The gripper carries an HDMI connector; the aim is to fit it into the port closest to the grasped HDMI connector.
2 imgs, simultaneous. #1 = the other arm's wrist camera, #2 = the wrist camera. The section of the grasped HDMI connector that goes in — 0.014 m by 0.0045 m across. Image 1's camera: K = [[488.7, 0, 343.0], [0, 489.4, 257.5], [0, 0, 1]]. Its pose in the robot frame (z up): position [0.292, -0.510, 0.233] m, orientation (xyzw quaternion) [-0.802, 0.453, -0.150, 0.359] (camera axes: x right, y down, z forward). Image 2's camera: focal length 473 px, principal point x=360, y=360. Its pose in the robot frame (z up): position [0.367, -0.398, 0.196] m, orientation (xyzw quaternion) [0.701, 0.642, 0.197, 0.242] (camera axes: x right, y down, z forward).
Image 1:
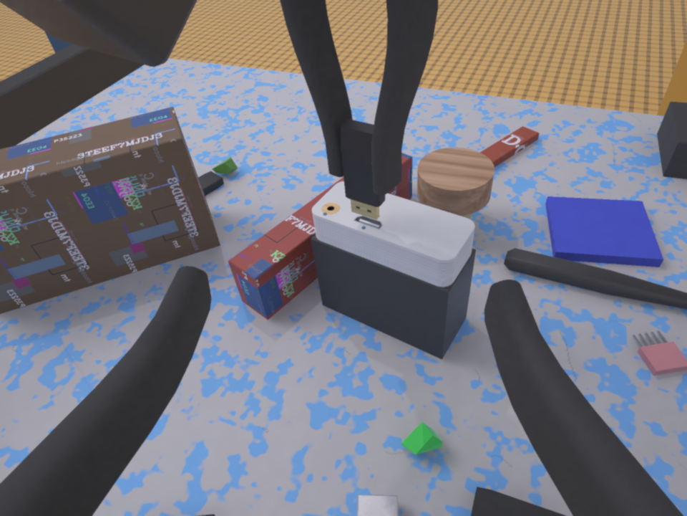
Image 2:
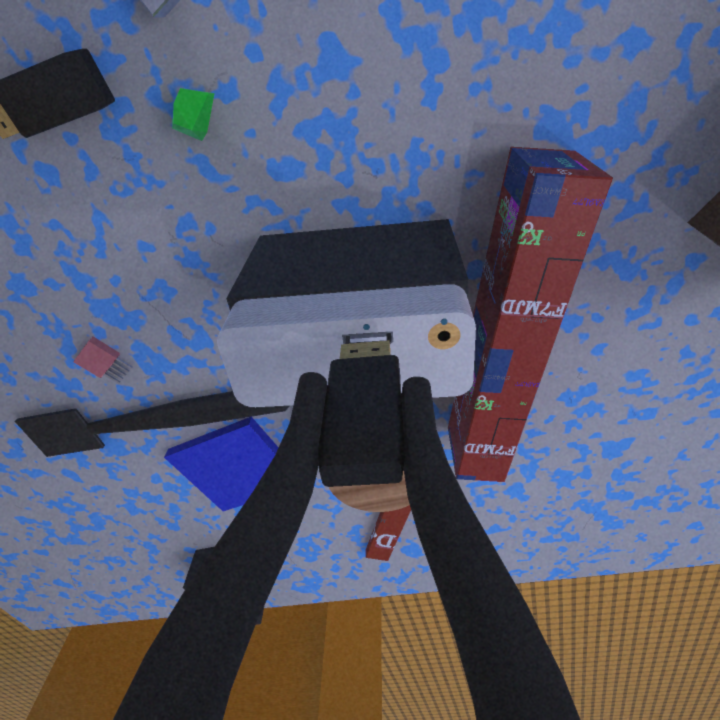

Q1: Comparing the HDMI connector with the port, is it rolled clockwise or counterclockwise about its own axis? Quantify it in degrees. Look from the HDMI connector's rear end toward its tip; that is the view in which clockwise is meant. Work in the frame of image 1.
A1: 1° counterclockwise
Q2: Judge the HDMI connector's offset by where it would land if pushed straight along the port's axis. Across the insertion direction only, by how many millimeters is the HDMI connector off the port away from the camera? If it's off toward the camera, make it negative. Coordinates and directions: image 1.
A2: -2.1 mm
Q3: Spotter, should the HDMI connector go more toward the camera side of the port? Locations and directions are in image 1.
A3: No
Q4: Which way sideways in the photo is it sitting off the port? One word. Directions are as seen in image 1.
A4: left
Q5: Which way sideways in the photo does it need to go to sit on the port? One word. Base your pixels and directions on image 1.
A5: right
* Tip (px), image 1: x=366, y=213
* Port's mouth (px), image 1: x=369, y=221
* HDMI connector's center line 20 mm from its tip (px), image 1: x=364, y=179
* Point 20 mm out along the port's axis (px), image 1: x=367, y=189
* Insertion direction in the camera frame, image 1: [0.08, 0.71, 0.70]
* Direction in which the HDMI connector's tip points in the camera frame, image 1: [0.08, 0.71, 0.70]
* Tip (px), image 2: x=366, y=348
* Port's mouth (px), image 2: x=368, y=341
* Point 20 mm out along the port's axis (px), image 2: x=366, y=382
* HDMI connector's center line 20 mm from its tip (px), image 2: x=364, y=392
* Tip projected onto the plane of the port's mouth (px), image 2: x=366, y=334
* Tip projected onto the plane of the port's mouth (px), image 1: x=367, y=224
